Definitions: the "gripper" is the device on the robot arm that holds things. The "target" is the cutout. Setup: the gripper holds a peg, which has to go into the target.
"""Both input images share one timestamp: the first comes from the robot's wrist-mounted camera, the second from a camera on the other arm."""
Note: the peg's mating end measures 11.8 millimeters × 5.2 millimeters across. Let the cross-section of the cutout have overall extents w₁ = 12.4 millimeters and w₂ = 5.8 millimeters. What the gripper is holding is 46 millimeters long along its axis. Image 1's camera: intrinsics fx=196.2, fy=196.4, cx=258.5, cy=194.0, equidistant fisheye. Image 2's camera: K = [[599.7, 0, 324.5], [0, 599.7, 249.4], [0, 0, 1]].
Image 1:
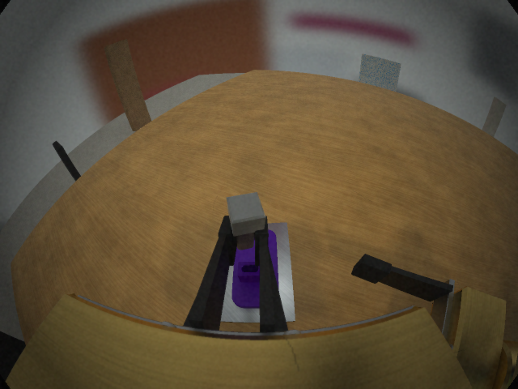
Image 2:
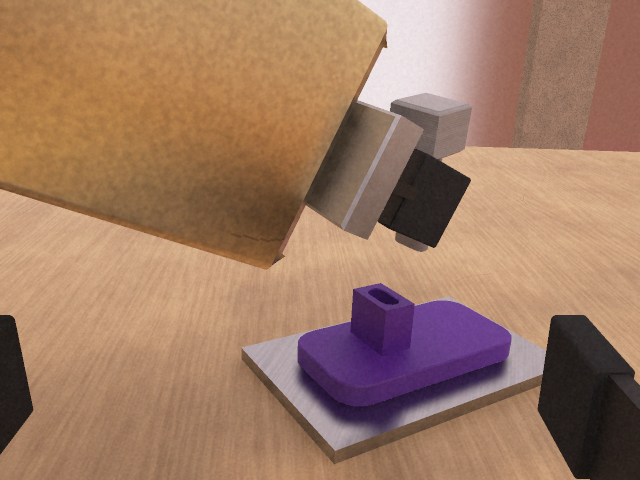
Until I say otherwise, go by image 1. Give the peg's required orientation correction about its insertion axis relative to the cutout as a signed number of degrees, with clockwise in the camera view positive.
15°

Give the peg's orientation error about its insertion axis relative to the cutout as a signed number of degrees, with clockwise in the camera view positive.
-15°

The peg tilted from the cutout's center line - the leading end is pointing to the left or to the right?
left

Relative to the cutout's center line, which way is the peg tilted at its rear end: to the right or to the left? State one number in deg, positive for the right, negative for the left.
+6

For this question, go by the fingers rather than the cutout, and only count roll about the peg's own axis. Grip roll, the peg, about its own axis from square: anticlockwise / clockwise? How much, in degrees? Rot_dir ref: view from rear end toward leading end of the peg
anticlockwise, 15°

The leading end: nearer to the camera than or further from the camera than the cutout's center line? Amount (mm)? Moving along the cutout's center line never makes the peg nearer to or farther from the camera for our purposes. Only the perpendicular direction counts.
further, 10.7 mm

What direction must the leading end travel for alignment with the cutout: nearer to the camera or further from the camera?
nearer

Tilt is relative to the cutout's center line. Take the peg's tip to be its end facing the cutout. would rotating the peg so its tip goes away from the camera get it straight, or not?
no

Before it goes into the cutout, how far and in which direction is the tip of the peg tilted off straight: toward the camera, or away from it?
5° away from the camera
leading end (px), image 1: [245, 245]
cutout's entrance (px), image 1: [249, 268]
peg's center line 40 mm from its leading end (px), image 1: [245, 212]
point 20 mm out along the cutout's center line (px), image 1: [246, 257]
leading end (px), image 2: [411, 244]
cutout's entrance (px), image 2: [383, 296]
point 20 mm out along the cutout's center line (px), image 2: [388, 236]
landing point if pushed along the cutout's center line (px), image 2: [406, 288]
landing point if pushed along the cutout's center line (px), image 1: [248, 255]
